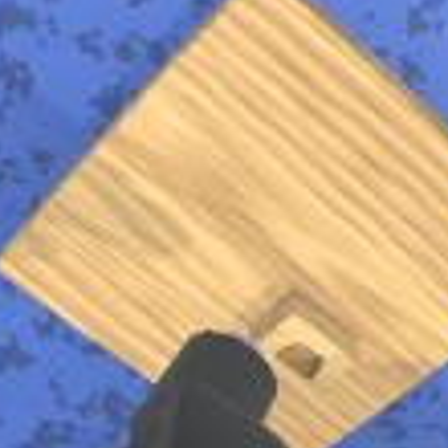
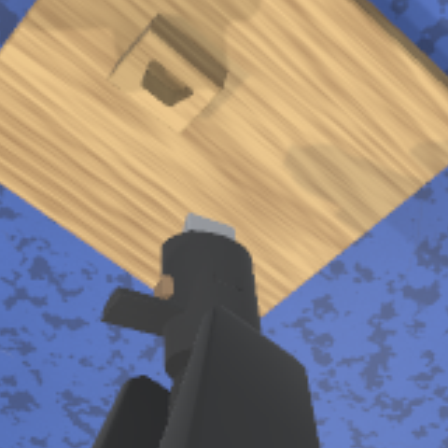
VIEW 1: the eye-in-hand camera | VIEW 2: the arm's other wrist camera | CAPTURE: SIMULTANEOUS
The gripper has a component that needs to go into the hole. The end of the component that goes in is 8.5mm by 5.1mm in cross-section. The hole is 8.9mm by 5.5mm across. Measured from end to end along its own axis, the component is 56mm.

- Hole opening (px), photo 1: [302, 359]
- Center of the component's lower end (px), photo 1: [242, 350]
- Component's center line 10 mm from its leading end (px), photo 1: [222, 383]
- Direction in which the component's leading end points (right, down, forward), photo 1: [0.26, -0.40, 0.88]
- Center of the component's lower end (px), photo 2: [204, 229]
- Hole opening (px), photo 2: [164, 85]
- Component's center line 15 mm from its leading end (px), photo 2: [211, 301]
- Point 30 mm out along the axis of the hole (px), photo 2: [124, 179]
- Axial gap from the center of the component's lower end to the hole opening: 18 mm
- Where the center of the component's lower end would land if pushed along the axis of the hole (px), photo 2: [219, 170]
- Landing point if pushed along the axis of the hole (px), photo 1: [251, 281]
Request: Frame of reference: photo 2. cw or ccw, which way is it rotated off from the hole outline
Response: ccw
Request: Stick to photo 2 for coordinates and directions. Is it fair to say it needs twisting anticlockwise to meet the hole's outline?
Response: No
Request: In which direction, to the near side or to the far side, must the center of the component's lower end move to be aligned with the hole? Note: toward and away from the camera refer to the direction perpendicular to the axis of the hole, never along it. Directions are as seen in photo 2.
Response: Near side
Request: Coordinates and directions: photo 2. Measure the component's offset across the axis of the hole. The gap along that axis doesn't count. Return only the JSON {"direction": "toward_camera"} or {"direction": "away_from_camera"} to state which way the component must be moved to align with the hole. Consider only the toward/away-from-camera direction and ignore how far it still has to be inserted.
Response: {"direction": "toward_camera"}
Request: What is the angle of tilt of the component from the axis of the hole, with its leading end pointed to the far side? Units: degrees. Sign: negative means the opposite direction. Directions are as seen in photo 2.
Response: -6
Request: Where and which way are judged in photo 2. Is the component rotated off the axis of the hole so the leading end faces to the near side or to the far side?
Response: Near side
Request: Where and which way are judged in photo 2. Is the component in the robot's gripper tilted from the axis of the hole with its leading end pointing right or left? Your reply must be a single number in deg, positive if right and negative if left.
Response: -14
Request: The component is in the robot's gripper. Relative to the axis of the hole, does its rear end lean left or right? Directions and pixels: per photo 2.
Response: Right
